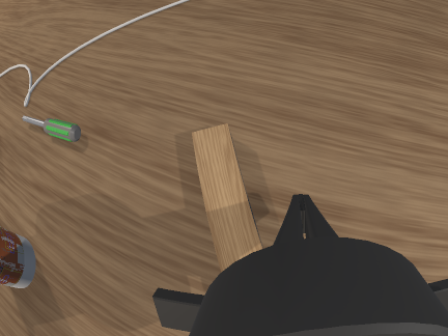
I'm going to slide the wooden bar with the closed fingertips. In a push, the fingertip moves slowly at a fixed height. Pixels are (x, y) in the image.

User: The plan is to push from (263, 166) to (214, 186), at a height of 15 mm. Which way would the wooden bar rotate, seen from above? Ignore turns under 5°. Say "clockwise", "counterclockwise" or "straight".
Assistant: counterclockwise
